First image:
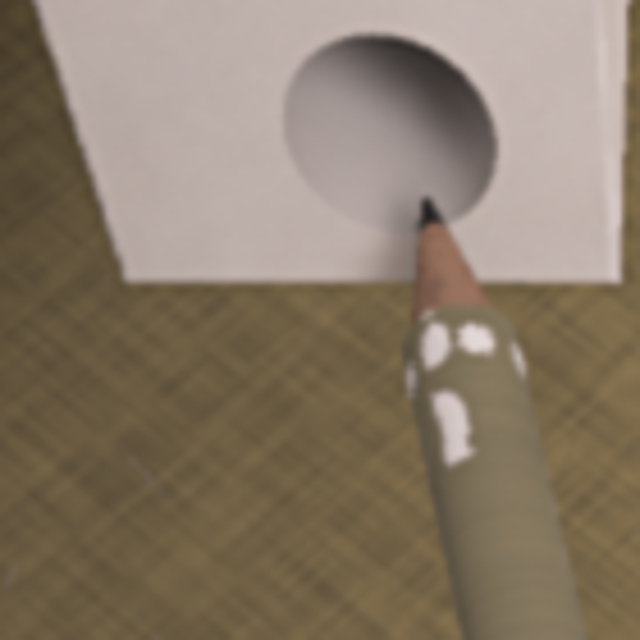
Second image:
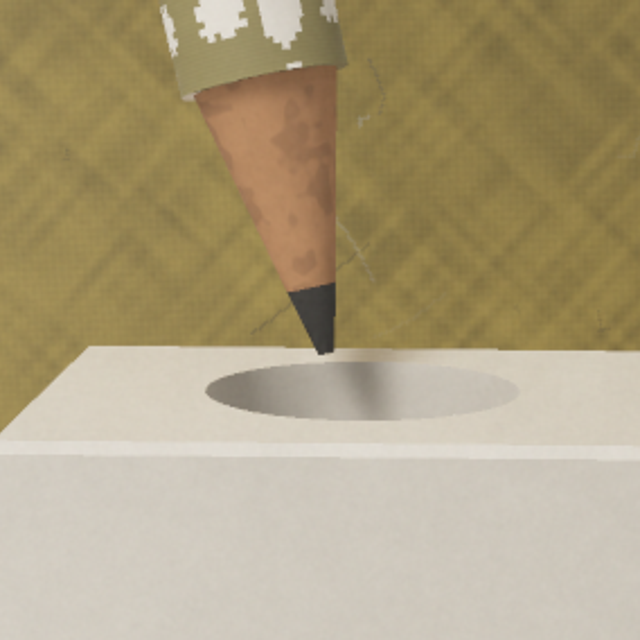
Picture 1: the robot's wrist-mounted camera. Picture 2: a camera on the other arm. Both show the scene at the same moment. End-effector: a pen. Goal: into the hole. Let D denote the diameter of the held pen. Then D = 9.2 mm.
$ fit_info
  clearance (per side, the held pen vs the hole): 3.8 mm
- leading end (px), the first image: (426,201)
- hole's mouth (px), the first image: (390,138)
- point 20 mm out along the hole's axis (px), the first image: (373,324)
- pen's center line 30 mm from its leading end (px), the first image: (495,509)
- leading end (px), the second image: (326,353)
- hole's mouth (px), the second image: (363,388)
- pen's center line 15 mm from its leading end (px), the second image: (264,78)
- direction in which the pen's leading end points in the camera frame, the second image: [0.21, 0.96, 0.19]
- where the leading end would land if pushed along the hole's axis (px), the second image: (326,372)
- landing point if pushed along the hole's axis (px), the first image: (427,192)

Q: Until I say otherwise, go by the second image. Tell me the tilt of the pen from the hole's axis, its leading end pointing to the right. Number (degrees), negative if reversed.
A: 12

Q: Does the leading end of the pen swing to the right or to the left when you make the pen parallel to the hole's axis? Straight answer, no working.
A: left

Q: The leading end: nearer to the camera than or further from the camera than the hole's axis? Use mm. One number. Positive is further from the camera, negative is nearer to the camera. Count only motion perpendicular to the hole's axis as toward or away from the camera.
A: 4.7

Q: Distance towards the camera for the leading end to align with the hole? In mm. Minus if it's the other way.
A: 4.7

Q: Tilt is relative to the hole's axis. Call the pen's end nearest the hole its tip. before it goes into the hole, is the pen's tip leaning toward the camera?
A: yes

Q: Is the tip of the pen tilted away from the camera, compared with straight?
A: No
